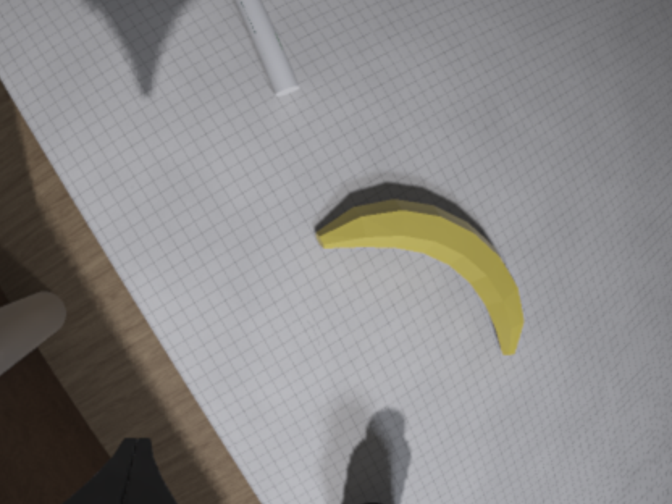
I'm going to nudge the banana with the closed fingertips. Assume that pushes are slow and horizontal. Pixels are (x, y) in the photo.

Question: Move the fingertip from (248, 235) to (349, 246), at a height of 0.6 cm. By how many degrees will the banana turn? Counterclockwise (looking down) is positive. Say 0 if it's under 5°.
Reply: 0
